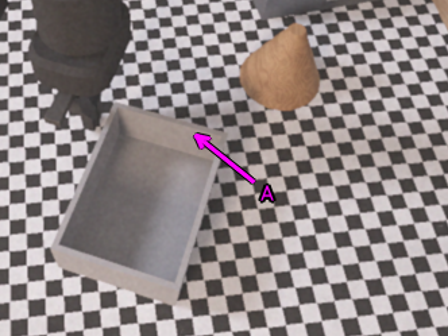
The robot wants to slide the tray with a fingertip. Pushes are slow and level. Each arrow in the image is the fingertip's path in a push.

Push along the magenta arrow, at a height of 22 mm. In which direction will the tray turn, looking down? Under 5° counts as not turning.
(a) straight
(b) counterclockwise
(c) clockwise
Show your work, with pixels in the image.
The push goes from (252, 181) to (196, 136).
In the image, it goes mostly left.
The center of mass is at (143, 203). Projected to the push's height, it's at (143, 198).
The push's line passes above the center of mass.
Pushing left, above the center of mass, turns it counterclockwise.
Answer: b
